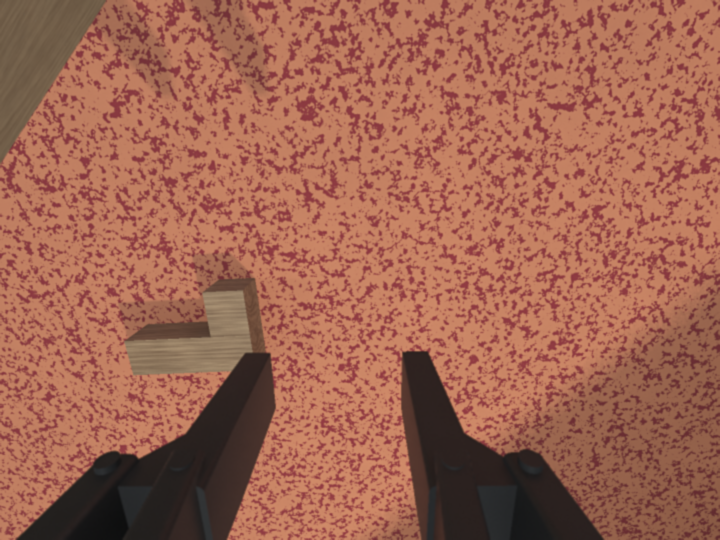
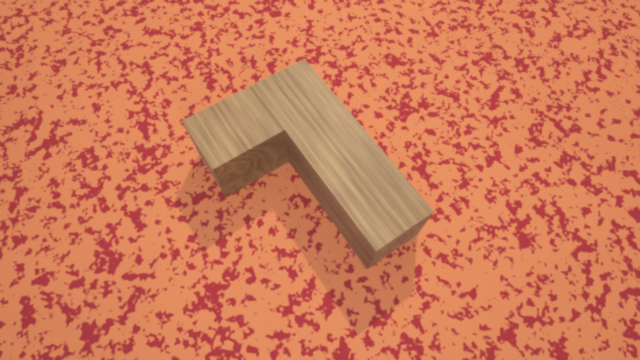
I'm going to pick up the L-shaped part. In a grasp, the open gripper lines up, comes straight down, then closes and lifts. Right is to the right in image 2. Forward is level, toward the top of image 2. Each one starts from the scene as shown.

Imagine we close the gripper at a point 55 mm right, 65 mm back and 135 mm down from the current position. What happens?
It's held firmly, and lifts cleanly.

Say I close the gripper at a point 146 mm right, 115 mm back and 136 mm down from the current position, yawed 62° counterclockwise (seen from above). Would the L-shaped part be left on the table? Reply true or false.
true

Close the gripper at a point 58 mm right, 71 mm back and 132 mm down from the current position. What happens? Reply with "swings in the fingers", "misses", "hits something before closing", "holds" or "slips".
holds
